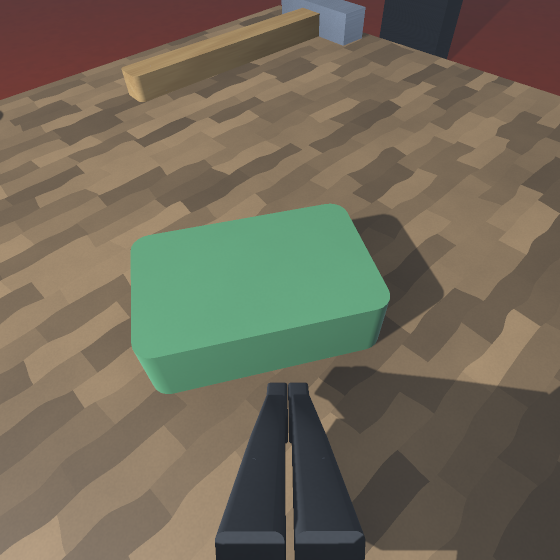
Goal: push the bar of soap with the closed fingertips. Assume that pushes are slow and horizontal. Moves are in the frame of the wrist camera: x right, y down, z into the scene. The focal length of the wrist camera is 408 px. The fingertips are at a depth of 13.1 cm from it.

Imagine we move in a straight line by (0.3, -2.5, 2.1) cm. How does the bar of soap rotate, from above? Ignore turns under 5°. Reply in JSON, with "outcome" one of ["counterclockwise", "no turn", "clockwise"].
{"outcome": "counterclockwise"}

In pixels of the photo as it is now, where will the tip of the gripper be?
(293, 311)

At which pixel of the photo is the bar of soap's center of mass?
(255, 291)

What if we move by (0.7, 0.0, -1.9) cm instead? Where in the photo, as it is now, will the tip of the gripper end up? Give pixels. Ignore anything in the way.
(313, 413)
